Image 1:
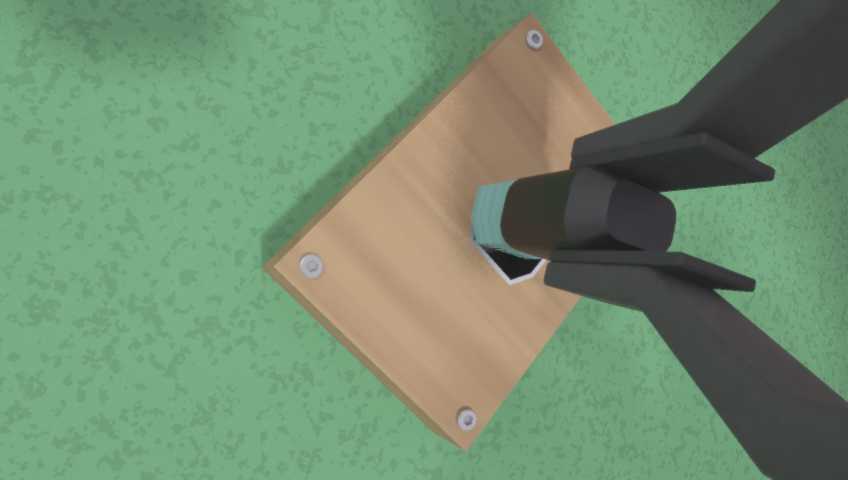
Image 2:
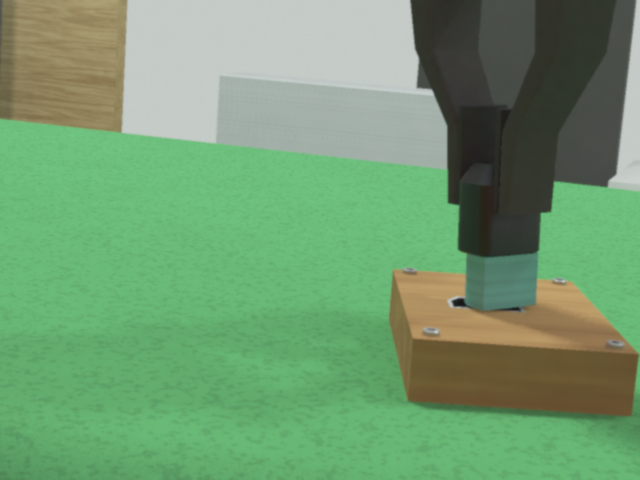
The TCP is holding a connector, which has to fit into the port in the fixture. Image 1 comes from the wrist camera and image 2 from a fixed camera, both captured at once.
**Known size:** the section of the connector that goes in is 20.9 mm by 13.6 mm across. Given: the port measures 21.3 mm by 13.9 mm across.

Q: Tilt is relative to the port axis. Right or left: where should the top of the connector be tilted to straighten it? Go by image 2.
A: right
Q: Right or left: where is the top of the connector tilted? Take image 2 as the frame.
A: left
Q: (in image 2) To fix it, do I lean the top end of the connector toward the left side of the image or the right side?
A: Right side
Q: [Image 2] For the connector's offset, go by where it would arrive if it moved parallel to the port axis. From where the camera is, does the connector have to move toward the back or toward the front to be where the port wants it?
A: back
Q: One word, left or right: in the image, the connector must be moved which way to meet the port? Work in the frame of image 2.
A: left
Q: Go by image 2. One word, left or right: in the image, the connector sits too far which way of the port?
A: right
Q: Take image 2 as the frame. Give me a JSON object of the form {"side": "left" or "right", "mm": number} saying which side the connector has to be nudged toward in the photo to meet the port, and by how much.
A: {"side": "left", "mm": 3.6}
